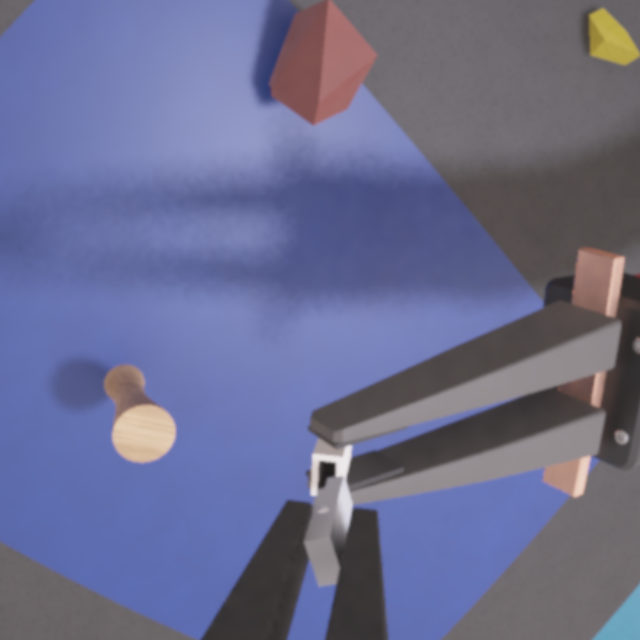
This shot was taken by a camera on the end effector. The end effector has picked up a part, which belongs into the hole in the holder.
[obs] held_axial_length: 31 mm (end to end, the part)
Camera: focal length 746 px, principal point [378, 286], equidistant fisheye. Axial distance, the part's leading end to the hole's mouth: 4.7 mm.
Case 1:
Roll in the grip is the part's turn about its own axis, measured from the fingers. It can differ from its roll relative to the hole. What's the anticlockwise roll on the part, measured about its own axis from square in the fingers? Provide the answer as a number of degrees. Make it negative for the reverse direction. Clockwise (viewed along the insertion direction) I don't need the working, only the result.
18

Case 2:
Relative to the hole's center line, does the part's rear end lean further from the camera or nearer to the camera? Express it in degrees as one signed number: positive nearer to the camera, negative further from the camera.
2

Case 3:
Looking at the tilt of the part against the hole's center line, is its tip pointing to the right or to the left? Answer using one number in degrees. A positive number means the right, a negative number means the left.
0

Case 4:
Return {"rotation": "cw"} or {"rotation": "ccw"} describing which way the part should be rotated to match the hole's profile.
{"rotation": "cw"}

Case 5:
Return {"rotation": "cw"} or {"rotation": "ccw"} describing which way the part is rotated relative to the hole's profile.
{"rotation": "ccw"}

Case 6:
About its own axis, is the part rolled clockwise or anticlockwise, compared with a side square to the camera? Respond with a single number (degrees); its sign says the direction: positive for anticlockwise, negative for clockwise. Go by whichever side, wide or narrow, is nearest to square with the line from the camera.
25

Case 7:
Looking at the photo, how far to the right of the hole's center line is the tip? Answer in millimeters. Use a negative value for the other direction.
3.9

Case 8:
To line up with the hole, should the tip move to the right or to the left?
Left
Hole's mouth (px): [326, 476]
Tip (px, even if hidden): [340, 491]
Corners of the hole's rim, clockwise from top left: [318, 459], [337, 461], [335, 492], [317, 490]
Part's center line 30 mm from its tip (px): [325, 559]
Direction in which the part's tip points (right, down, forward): [0.05, -0.21, 0.98]
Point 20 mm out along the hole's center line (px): [315, 519]
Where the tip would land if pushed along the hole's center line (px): [342, 481]
